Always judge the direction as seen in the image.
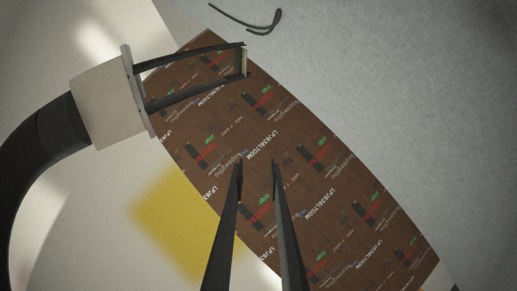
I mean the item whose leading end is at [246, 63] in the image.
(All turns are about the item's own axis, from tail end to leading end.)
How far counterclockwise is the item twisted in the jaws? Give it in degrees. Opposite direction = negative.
-9
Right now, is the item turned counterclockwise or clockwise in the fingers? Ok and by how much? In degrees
9 degrees clockwise
